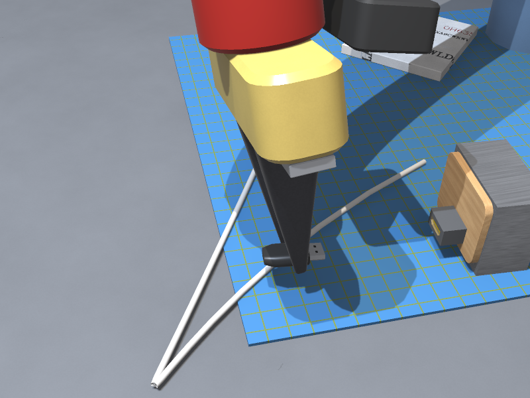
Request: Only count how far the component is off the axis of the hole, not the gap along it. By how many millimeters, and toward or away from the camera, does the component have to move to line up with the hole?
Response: 12.0 mm away from the camera.
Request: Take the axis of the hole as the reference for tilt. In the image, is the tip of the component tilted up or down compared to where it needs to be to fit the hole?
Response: down
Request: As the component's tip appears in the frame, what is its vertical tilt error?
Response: Tip tilted down
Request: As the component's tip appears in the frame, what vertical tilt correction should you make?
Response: Tip tilted up
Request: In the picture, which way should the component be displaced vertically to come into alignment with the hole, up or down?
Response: Up
